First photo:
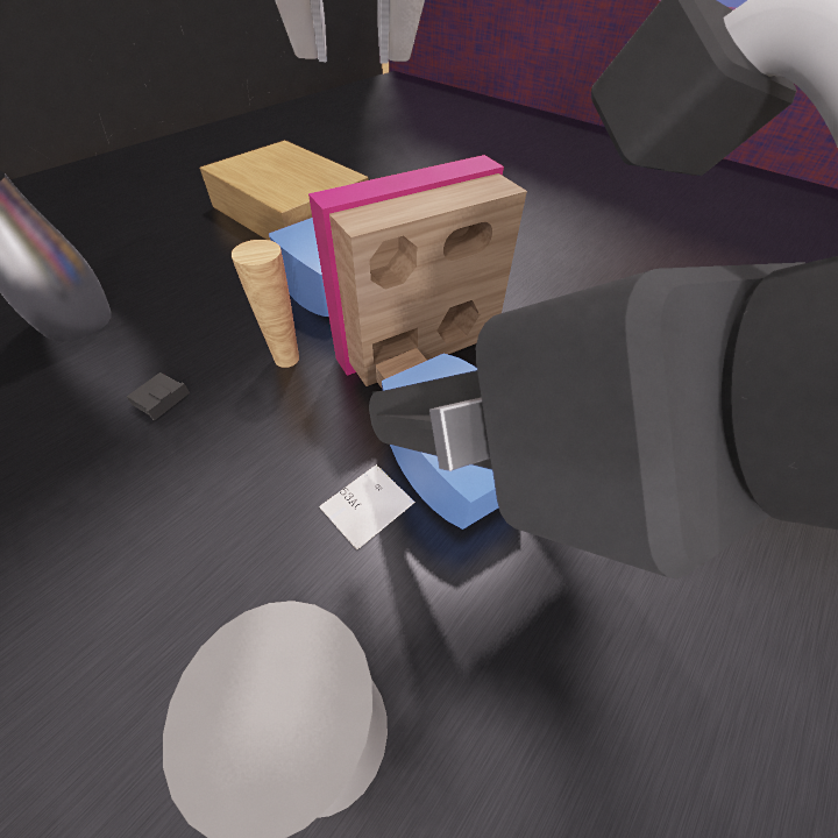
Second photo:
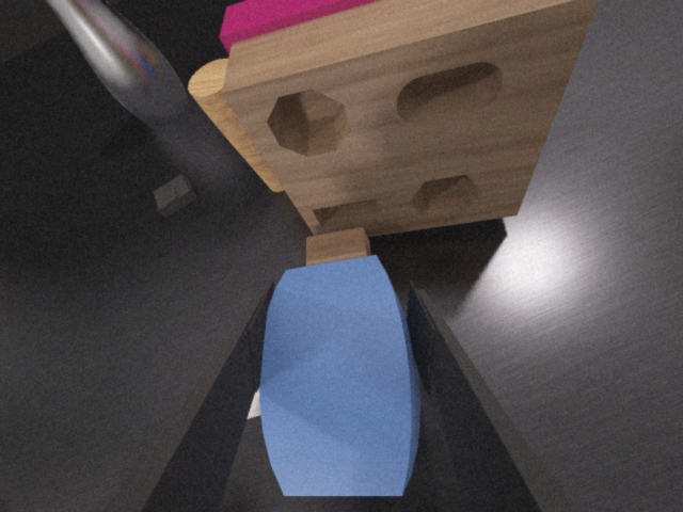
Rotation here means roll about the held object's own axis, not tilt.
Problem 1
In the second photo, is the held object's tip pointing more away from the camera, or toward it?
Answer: Away
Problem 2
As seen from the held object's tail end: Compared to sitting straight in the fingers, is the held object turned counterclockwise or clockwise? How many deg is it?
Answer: Counterclockwise, 16°
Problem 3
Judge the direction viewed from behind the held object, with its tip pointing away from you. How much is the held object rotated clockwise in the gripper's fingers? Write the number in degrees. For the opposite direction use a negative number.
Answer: -16
